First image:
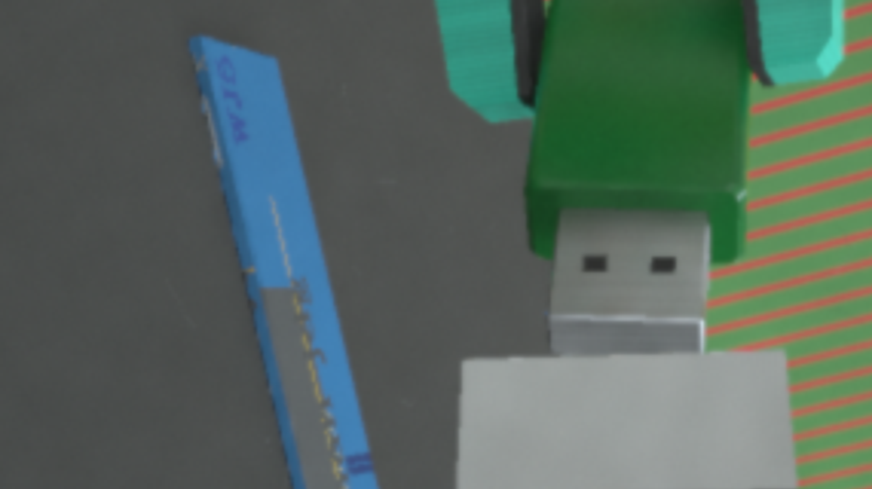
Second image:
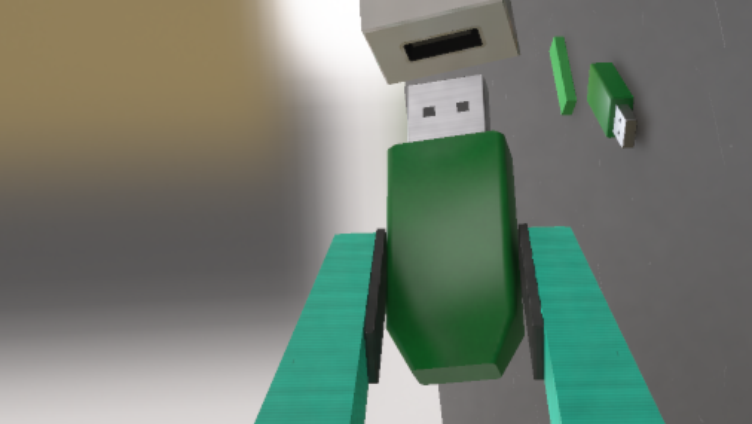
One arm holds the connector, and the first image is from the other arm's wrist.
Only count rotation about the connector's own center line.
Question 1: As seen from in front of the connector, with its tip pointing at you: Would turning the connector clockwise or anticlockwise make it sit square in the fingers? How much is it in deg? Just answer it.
anticlockwise, 11 degrees
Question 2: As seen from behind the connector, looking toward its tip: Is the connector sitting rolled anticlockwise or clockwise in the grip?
anticlockwise
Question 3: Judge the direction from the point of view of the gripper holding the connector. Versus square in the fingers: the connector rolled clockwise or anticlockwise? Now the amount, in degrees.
anticlockwise, 11 degrees
